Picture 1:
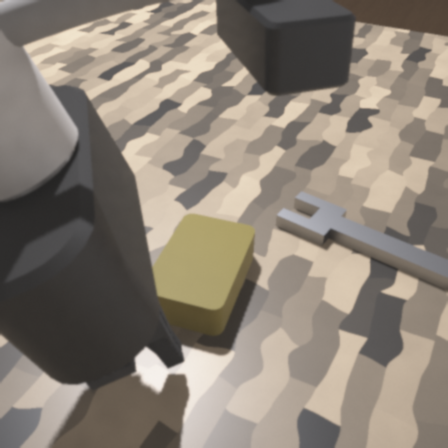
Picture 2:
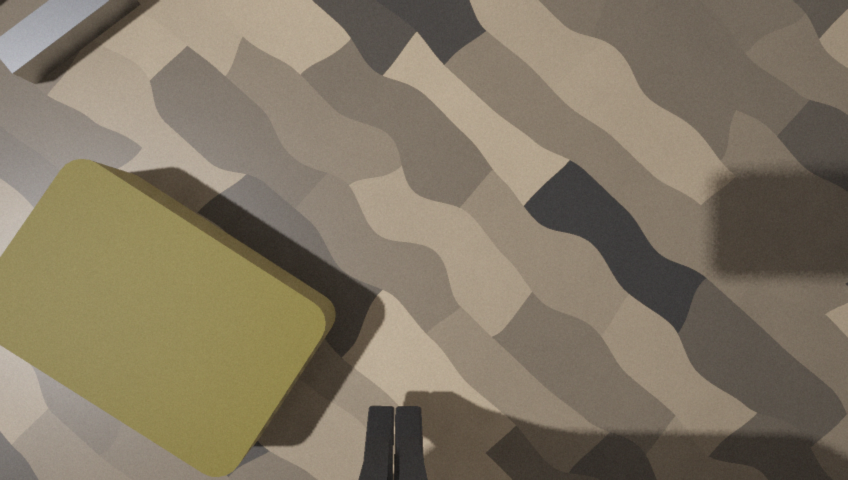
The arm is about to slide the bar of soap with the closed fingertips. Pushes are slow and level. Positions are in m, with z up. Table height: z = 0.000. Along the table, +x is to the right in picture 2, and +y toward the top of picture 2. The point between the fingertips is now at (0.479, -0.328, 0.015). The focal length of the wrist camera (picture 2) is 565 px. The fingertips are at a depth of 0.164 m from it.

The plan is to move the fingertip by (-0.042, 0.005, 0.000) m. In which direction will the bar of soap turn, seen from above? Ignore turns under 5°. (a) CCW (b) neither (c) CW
c
